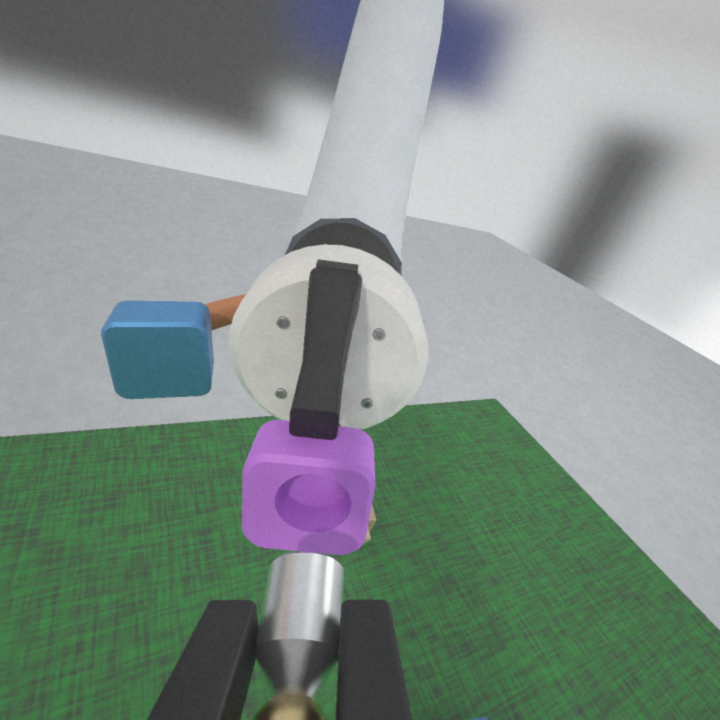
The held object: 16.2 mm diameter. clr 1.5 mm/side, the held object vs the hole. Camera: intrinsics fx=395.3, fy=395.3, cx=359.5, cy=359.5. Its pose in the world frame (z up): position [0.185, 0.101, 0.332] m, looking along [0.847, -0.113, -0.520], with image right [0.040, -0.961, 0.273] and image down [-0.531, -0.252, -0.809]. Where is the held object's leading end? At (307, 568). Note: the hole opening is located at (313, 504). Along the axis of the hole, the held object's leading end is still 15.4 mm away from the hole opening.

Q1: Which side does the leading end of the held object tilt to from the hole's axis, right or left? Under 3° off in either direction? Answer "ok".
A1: ok
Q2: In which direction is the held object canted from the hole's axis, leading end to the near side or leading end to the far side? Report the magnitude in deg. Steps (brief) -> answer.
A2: If it were straight, the held object would be seen about 52° from end-on
It's seen about 66° from end-on
Its back end leans 66 - 52 = 14° to the far side, so its leading end points to the near side
Answer: near side, 14°
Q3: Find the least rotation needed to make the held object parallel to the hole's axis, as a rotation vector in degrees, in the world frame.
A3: [0, 13, -3]
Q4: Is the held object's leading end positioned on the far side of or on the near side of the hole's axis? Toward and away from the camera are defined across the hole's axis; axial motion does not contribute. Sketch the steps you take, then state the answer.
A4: Leading end at (307, 568), hole at (313, 504)
Gap along the axis ≈ 15.4 mm
Pushed straight in, it lands at (314, 514)
Its miss has a component of 10.2 px to the far side
Scale that way ≈ 3.0 px/mm
Offset = 10.2 / 3.0 = 3.4 mm
Answer: far side
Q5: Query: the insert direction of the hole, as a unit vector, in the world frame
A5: [0.99, 0.00, -0.14]
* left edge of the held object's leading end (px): (272, 566)
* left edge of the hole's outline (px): (274, 499)
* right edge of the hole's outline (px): (350, 508)
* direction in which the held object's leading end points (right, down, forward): [0.01, -0.61, 0.79]
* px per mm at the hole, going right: 4.0
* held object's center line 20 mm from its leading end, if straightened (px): (293, 672)
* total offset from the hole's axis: 3.5 mm
